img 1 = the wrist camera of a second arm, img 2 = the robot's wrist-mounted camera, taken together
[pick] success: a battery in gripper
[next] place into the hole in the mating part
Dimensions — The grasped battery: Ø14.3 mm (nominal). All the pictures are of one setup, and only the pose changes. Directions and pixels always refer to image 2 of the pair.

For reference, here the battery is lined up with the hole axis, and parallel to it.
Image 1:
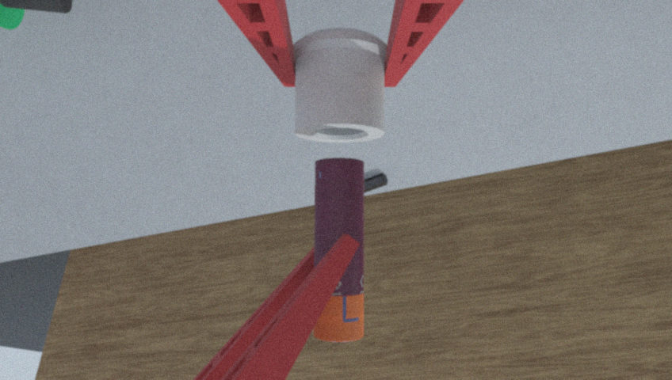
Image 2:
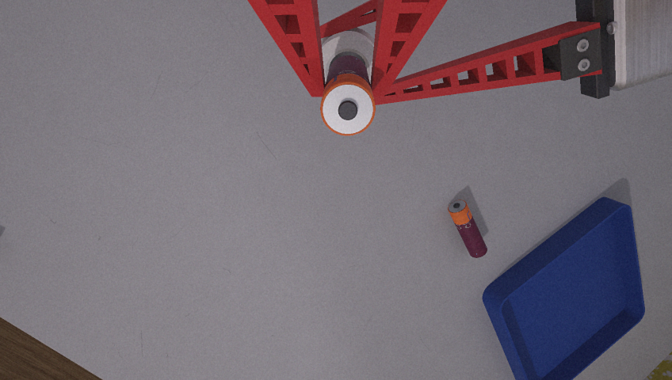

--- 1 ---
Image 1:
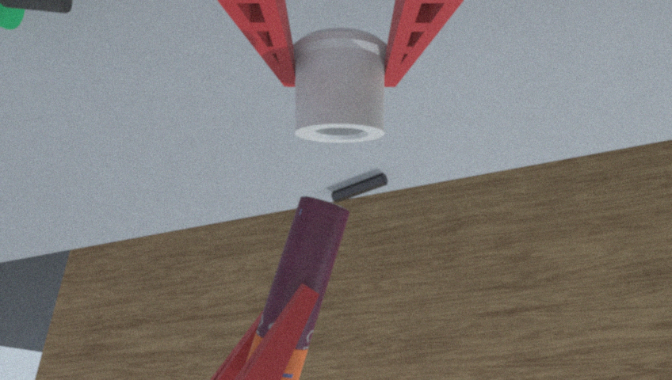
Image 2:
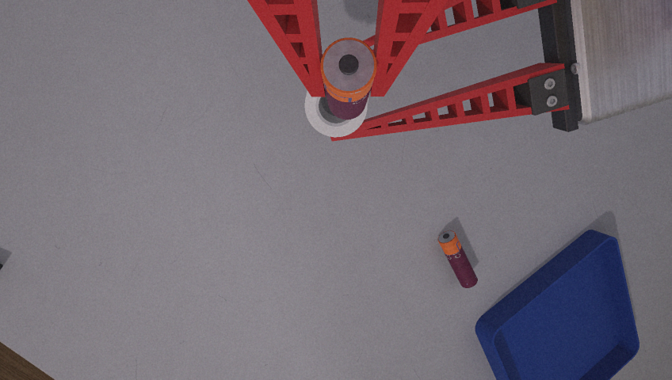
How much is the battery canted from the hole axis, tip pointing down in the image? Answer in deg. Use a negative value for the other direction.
18

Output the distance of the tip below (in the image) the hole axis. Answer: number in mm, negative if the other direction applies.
-5

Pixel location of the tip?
[347, 100]

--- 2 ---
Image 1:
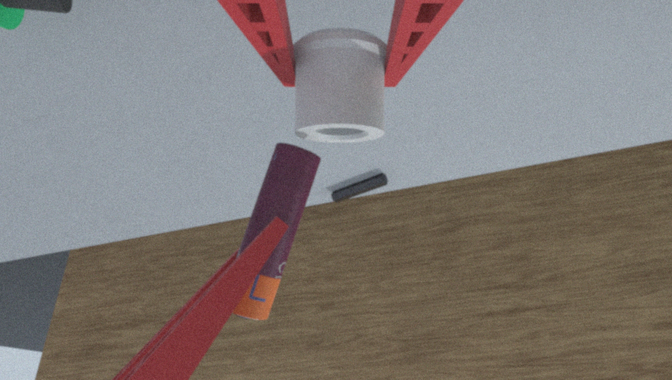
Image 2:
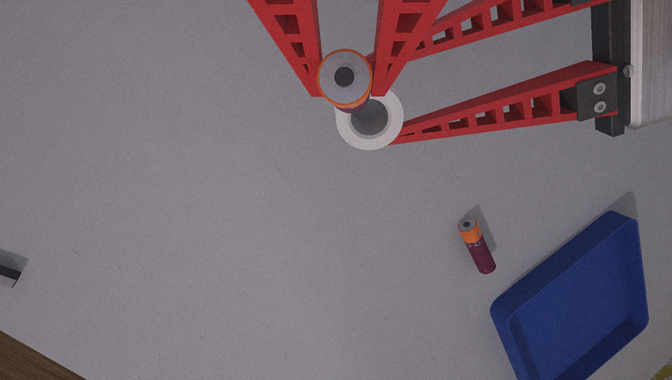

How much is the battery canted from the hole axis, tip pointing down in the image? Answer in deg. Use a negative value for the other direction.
18

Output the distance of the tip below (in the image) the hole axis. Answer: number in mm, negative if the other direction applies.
-11

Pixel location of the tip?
[350, 93]

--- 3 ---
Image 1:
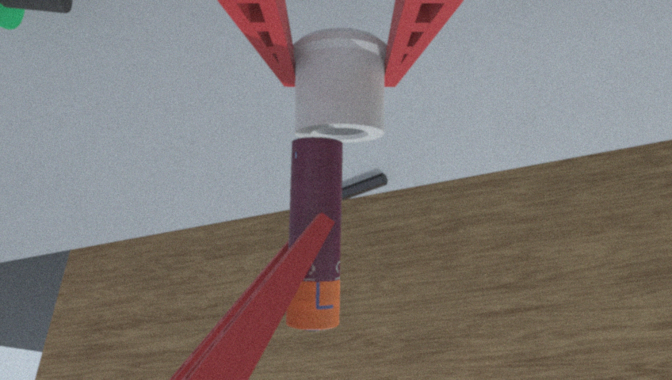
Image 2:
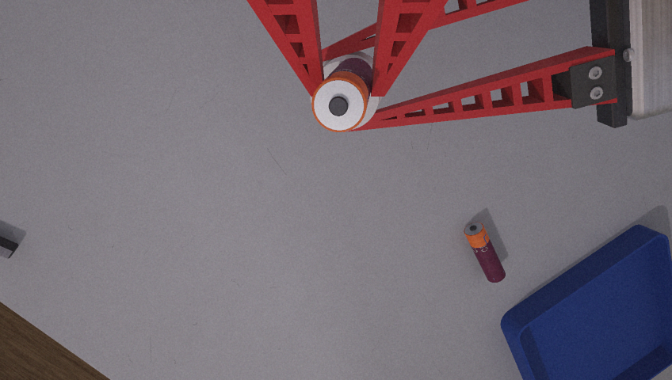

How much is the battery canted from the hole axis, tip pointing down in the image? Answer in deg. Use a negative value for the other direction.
1

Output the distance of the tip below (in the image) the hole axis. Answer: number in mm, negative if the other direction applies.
-8

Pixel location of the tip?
[354, 77]

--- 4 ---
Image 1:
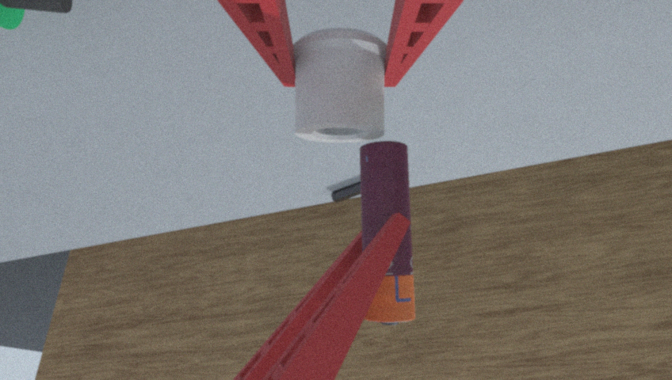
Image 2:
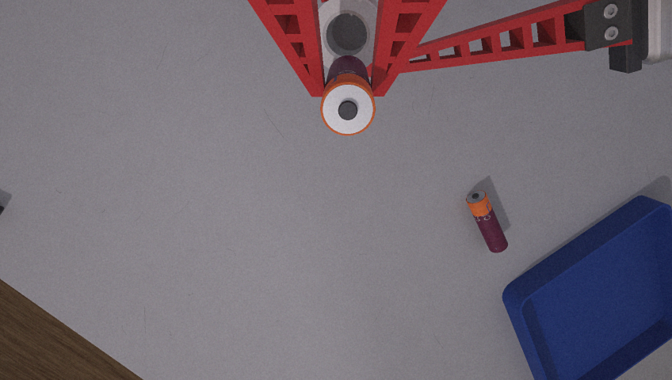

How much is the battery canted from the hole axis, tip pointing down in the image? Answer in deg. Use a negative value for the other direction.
0

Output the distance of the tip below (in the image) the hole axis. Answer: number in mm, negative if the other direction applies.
13

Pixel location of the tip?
[347, 75]
